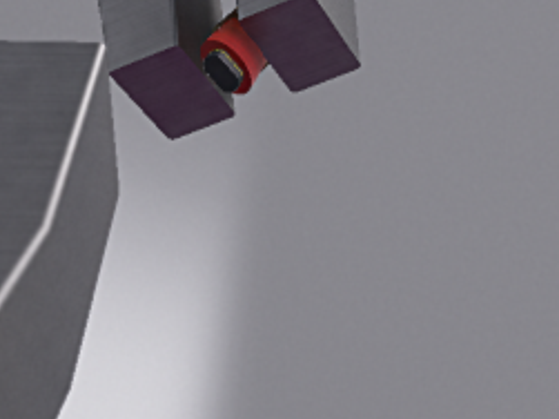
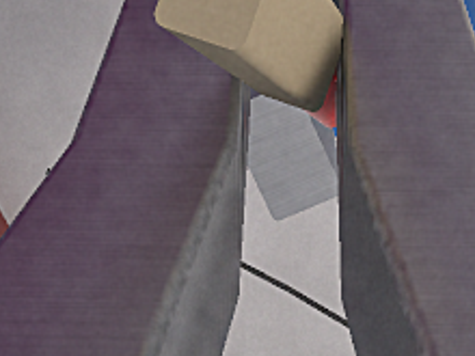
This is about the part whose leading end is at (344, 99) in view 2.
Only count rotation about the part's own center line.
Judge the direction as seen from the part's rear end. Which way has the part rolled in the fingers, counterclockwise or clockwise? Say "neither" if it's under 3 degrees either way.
Clockwise

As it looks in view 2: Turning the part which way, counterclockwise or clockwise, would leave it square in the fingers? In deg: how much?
18 degrees counterclockwise

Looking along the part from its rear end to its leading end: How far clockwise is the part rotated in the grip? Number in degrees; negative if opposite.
18
